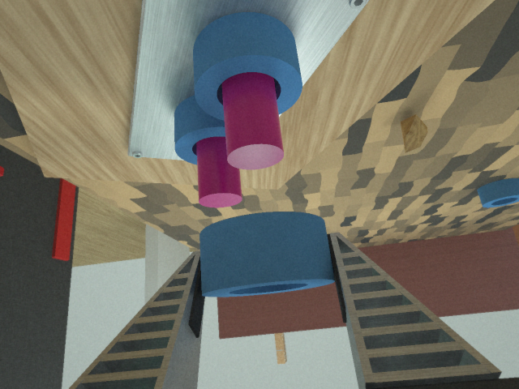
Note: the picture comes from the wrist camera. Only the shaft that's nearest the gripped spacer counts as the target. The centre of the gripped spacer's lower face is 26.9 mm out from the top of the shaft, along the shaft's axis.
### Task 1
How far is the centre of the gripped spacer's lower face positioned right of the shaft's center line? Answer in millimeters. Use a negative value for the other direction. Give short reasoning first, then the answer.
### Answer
Leading end at (262, 230), shaft at (255, 157)
Gap along the axis ≈ 26.9 mm
Pushed straight on, it lands at (254, 158)
Its miss has a component of 0.8 px left
Scale that way ≈ 2.77 px/mm
Offset = 0.8 / 2.77 = 0.3 mm
Final answer: -0.3
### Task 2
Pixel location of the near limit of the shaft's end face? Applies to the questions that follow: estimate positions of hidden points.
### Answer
(254, 144)
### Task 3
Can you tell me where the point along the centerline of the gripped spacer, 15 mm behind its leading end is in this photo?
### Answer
(267, 275)
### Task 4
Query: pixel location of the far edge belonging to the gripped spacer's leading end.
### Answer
(263, 243)
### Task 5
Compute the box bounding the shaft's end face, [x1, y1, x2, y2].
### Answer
[227, 144, 283, 169]
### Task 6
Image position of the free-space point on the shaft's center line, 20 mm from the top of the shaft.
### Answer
(261, 210)
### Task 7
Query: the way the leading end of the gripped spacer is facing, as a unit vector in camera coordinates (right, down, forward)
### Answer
[-0.10, -0.94, 0.34]
